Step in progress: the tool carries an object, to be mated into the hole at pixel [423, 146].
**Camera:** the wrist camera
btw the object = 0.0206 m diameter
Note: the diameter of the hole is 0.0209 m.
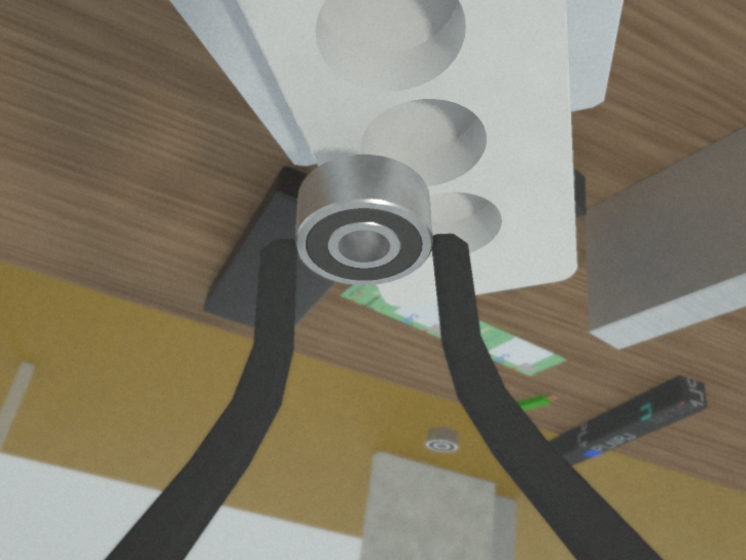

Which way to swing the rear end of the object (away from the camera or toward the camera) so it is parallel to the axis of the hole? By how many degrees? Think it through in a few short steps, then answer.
Leading end at (364, 201)
10 mm back along its center line: (364, 252)
If it were straight, that would be at (366, 254)
The difference has a component of 1.9 px toward the camera
At about 3.86 px/mm, that's 1.9 / 3.86 = 0.5 mm
Its rear end leans asin(0.5 / 10) = 3° that way, so its leading end points away from the camera
Answer: Away, 3°
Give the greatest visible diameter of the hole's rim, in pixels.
126 px
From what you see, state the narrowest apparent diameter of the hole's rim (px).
87 px
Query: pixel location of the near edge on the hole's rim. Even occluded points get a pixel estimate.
(422, 99)
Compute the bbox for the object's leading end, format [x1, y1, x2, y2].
[298, 154, 429, 242]
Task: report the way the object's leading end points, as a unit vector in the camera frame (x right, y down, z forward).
[-0.01, -0.81, 0.59]
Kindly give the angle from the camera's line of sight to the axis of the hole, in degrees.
47°
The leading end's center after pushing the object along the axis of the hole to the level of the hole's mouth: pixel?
(362, 147)
